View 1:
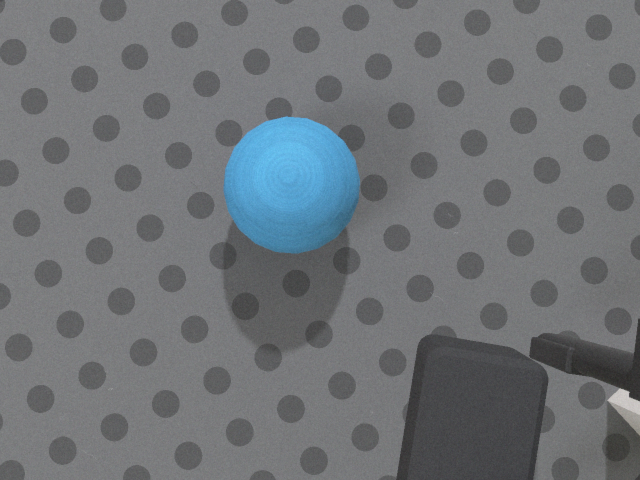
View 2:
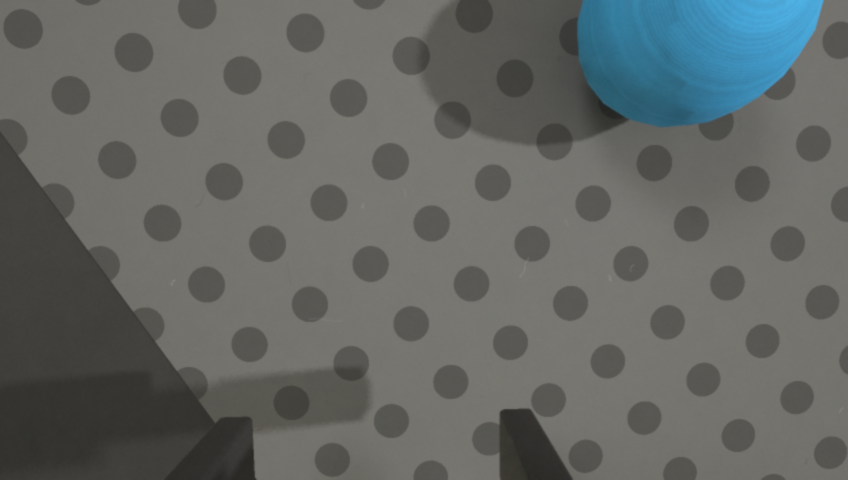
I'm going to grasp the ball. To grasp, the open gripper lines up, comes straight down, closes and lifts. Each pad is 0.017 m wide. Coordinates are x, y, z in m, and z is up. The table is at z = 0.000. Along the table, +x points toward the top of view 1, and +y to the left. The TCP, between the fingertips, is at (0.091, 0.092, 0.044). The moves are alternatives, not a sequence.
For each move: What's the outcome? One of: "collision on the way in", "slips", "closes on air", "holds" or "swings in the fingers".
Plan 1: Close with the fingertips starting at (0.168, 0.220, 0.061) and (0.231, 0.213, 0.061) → closes on air
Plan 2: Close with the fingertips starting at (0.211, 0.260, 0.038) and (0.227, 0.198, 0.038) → collision on the way in
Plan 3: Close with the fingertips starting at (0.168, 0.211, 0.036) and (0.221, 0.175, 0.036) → holds
